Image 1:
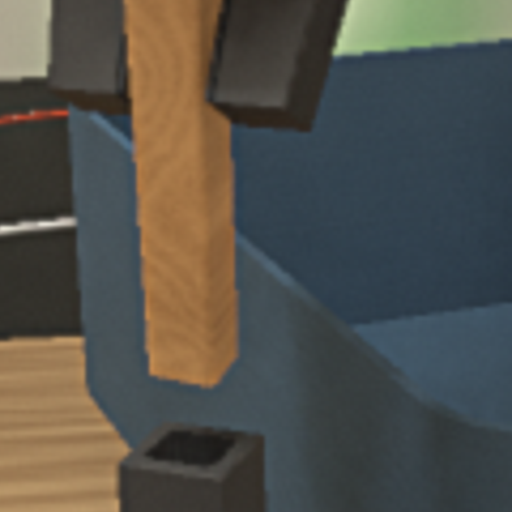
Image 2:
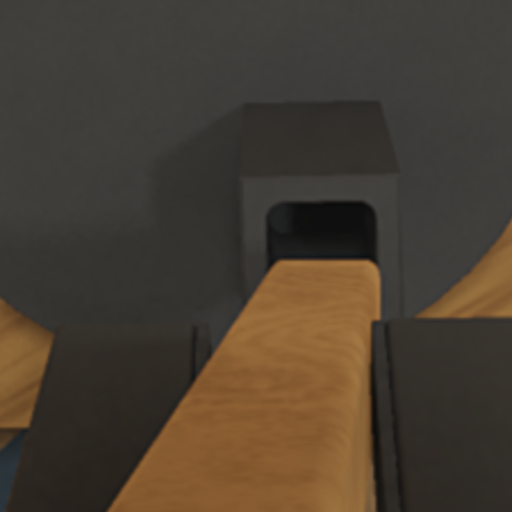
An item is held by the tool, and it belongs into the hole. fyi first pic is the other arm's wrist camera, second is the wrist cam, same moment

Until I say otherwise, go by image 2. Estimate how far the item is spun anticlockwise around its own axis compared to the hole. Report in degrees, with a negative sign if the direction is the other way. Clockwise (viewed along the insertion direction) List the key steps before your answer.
Across its tip, its midline runs from [270, 316] to [380, 316]
Matched to the hole, that would run from [270, 316] to [380, 316]
So it's rolled about 0°
Answer: 0
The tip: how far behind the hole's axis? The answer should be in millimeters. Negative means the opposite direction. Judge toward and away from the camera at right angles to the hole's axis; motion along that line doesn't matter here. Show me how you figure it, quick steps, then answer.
Image 2: tip at [325, 316], hole at [321, 256]
Image 1: tip at [193, 362], hole at [191, 447]
Let g be the gap along the axis, d the offset away from image 2's camera, and s the offset to the right in image 2
s ≈ -0.2 mm
In image 2 it looks 4.9 mm out along the axis: 0.29 g + 0.96 d = 4.9
In image 1 it looks 10.8 mm out along the axis: 0.91 g + 0.38 d + 0.14 s = 10.8
Solving: g = 11.2 mm, d = 1.7 mm
Answer: 1.7
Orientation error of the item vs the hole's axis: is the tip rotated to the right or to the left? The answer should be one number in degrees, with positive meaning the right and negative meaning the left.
4
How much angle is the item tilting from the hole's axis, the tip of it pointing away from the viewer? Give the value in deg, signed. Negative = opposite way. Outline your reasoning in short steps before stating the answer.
If it were straight, the item would be seen about 19° from end-on
It's seen about 9° from end-on
Its tail end leans 19 - 9 = 10° toward the viewer, so its tip points away from the viewer
Answer: 10
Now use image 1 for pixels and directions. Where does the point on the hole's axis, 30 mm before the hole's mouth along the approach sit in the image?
[182, 222]
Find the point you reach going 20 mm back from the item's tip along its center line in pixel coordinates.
[186, 222]
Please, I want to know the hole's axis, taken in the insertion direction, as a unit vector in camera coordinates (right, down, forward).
[0.00, 0.89, 0.46]
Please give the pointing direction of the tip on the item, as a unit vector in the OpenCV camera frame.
[-0.01, 0.78, 0.63]
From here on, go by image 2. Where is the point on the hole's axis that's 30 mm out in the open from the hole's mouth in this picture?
[333, 379]
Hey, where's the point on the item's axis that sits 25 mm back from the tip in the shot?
[307, 368]
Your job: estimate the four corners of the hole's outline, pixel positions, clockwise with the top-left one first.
[265, 203], [375, 201], [378, 309], [268, 310]
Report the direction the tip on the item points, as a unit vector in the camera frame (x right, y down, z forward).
[0.13, 0.09, 0.99]
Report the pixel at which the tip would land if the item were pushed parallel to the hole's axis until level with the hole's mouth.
[321, 274]
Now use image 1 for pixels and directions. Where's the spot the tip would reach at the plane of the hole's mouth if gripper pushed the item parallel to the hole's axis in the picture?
[197, 442]
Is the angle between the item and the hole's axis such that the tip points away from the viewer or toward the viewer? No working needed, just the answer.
Away
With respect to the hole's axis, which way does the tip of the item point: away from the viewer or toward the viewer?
Away
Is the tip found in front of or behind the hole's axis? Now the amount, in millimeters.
Behind, 1.5 mm
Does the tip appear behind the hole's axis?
Yes
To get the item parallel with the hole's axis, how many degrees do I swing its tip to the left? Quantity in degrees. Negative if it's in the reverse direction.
1
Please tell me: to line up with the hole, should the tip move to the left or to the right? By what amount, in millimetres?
Left, 0.8 mm
